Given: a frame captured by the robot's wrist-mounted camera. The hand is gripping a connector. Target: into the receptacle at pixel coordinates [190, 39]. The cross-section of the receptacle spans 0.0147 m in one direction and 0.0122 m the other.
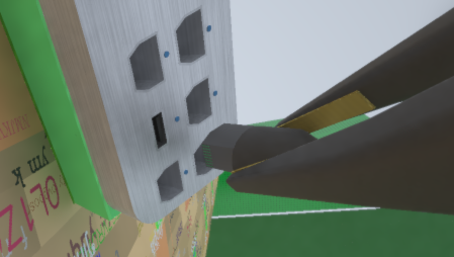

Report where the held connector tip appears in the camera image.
(214, 147)
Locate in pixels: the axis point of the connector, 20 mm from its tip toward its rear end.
(263, 155)
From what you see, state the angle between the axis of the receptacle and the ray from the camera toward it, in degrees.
49 degrees
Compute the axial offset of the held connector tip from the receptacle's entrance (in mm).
8.9 mm
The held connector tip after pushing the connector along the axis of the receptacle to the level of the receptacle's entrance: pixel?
(195, 144)
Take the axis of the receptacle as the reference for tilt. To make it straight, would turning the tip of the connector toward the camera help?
Yes
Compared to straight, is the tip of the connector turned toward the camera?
No
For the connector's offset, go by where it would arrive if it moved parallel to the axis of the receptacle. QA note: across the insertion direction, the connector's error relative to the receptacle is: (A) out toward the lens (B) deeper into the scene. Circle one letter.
B
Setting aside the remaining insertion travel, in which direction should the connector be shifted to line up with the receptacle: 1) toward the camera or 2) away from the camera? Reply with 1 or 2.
1
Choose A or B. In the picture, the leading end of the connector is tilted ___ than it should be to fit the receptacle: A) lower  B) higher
A
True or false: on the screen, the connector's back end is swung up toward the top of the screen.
True
